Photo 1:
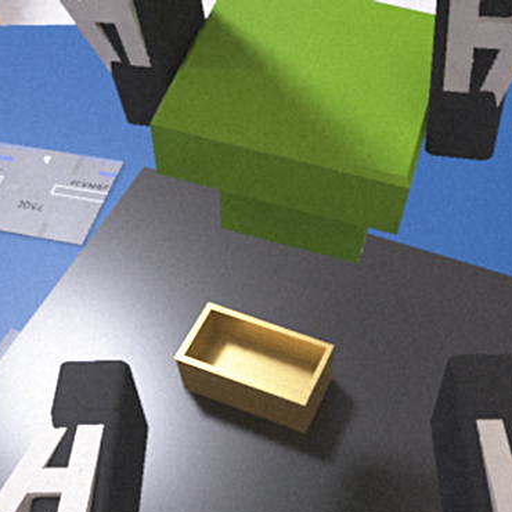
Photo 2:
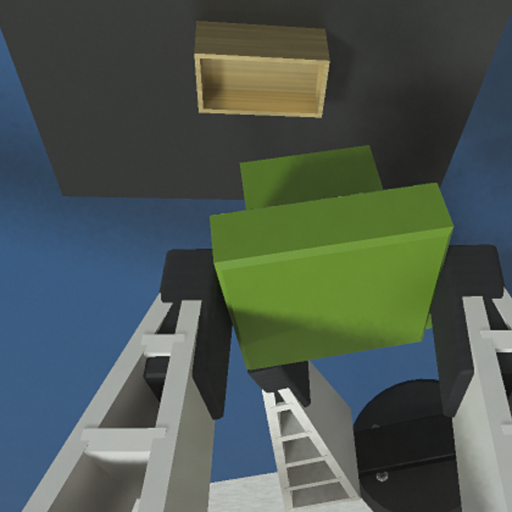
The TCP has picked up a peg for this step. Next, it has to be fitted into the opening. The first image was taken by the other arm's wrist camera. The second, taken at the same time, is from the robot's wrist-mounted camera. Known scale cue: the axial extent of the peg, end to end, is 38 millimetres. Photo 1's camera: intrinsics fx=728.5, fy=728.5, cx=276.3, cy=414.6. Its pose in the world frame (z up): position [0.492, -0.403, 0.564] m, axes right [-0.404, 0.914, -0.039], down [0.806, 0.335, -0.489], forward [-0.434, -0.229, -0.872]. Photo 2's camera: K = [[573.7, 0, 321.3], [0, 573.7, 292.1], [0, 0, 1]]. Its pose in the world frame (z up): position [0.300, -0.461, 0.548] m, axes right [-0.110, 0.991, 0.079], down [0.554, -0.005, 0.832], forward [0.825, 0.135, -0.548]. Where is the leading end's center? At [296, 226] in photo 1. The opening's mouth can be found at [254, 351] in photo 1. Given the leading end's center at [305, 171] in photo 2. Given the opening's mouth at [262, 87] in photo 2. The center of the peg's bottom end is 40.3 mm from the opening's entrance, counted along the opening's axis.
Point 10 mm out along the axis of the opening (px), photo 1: [251, 328]
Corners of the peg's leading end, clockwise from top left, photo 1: [241, 191], [367, 223], [354, 262], [225, 229]
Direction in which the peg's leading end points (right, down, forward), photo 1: [-0.05, 0.45, 0.89]
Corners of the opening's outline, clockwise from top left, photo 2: [199, 58], [324, 64], [317, 113], [203, 109]
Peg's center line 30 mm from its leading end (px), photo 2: [329, 277]
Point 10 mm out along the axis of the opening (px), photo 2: [262, 111]
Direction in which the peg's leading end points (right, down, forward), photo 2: [-0.17, -0.83, 0.53]
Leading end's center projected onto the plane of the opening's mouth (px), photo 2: [296, 64]
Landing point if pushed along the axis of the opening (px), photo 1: [299, 339]

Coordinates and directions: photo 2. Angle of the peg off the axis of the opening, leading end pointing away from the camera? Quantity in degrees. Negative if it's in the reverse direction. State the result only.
-1

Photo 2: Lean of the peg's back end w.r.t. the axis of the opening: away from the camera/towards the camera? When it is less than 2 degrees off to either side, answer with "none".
none

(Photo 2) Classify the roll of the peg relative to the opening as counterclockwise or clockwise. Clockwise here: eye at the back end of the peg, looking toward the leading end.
Counterclockwise

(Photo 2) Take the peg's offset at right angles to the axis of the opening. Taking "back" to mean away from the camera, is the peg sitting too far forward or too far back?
too far forward

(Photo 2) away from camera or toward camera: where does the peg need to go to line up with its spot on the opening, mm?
away from camera, 6.9 mm

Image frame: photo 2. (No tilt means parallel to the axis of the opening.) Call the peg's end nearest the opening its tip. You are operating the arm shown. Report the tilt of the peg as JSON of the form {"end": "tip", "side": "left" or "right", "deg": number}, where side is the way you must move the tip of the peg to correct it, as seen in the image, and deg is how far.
{"end": "tip", "side": "right", "deg": 5}

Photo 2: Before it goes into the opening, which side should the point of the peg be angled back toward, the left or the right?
It should be angled back toward the right.
